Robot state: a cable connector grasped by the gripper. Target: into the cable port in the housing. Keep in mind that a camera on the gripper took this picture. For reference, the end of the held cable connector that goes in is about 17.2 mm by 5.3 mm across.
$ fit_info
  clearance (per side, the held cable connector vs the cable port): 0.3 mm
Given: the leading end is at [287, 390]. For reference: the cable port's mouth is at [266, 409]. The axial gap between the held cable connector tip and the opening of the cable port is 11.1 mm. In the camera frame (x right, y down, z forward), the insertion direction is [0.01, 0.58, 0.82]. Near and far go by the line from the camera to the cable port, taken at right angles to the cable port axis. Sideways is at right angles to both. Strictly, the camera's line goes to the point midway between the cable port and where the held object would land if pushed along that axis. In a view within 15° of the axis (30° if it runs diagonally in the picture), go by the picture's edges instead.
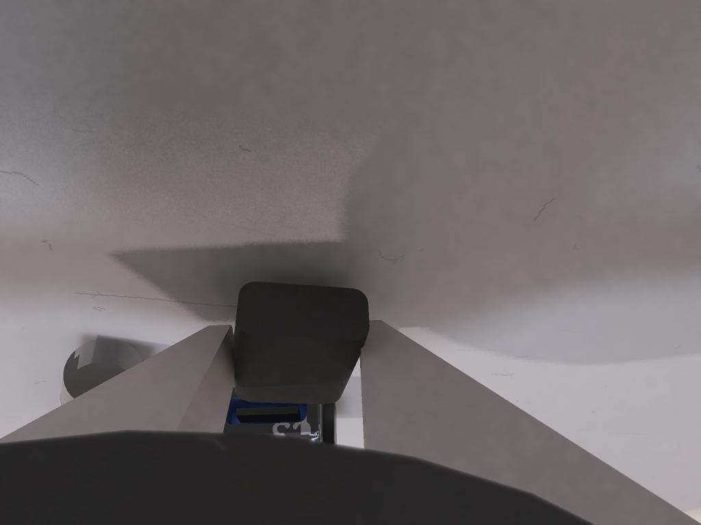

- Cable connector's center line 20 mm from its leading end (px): [296, 348]
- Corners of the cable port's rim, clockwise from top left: [227, 397], [307, 395], [306, 422], [224, 424]
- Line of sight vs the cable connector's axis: 21 deg
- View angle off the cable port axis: 21 deg
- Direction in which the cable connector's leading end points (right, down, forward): [-0.19, 0.57, 0.80]
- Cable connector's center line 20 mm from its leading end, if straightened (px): [273, 349]
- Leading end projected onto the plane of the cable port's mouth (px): [293, 408]
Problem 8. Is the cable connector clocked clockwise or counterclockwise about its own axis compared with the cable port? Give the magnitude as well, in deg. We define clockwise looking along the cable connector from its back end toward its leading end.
0 deg
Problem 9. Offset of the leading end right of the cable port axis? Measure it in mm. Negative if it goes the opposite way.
5
